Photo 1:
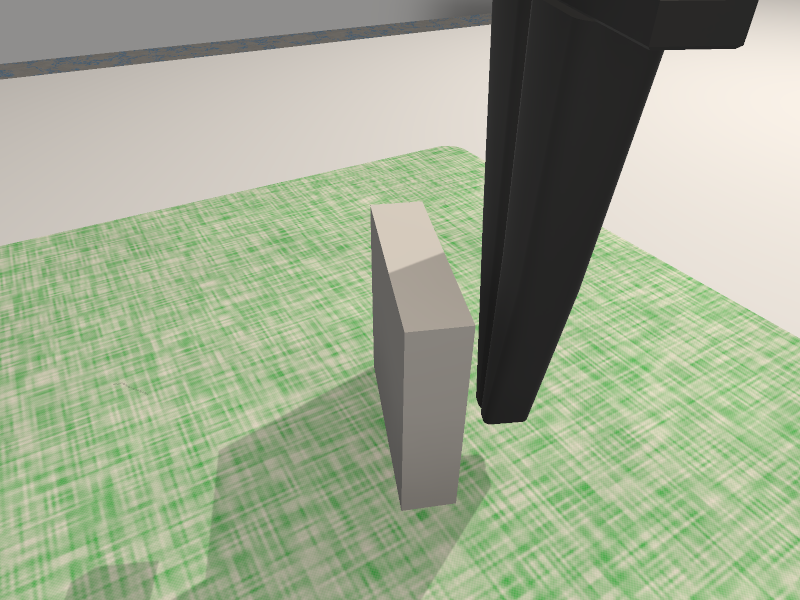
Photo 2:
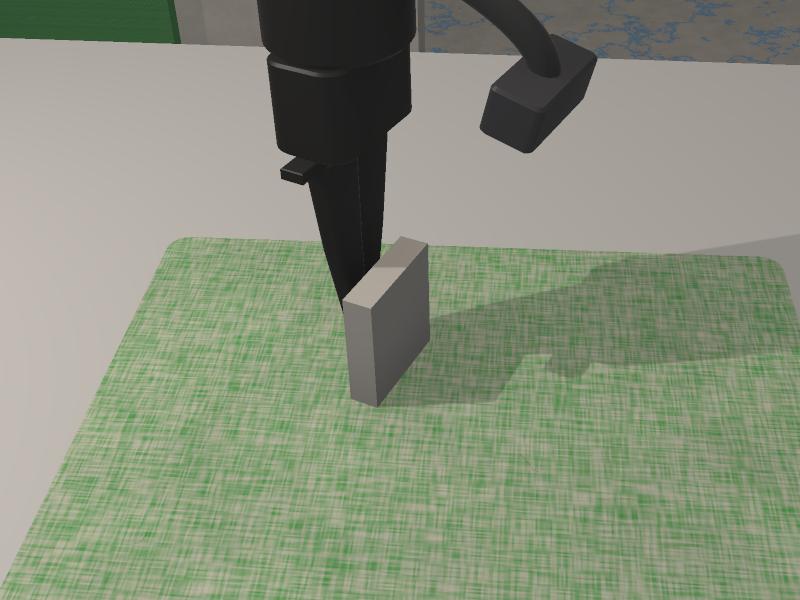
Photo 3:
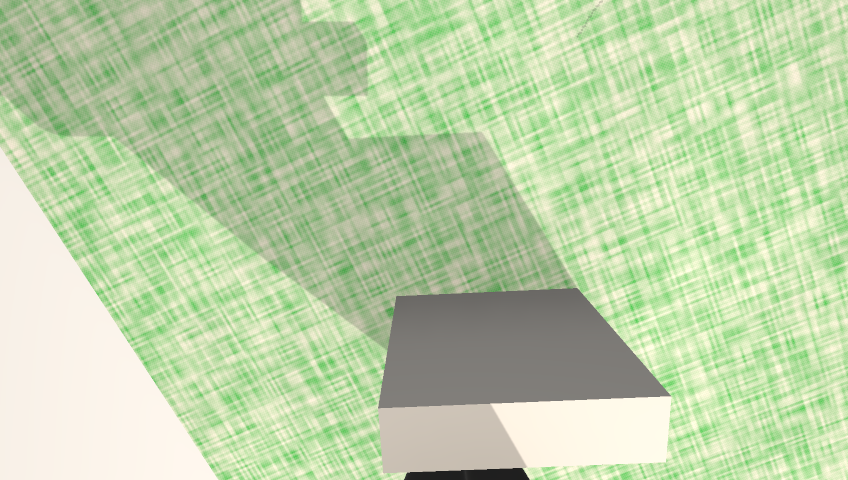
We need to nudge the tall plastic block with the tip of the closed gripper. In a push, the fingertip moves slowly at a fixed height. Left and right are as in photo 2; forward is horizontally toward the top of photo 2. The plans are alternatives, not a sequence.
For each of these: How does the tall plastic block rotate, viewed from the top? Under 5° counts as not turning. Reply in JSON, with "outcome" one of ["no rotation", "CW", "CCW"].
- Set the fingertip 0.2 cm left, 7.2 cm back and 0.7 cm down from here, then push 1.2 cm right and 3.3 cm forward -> {"outcome": "no rotation"}
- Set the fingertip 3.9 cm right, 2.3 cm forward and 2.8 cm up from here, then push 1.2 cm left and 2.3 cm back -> {"outcome": "no rotation"}
